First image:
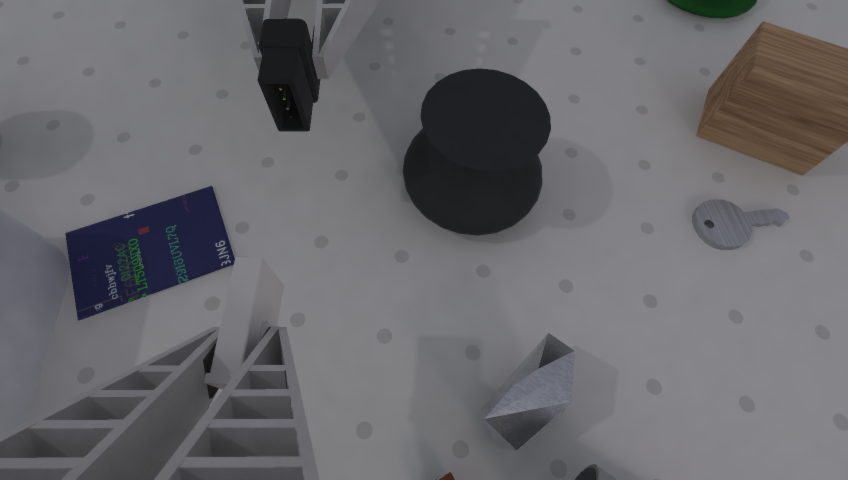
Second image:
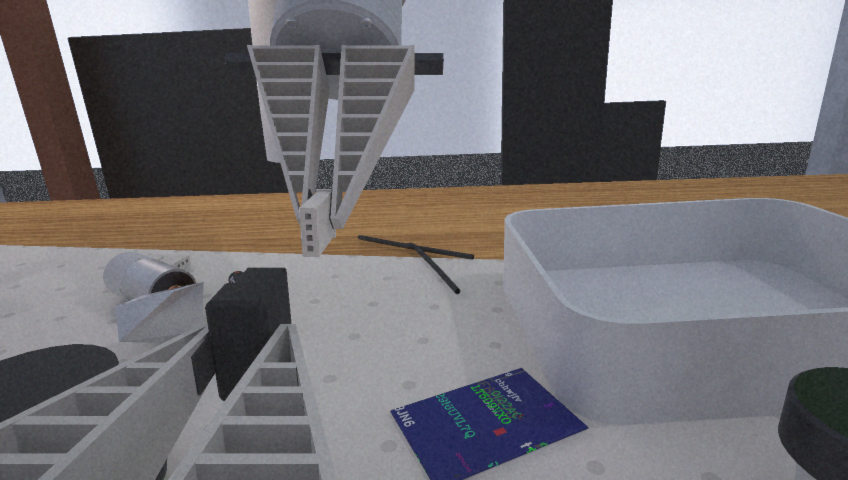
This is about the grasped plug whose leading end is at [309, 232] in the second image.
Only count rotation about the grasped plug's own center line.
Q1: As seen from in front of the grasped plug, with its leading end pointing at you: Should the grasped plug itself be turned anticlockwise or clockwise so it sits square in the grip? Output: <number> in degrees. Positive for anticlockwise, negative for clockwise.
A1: 0
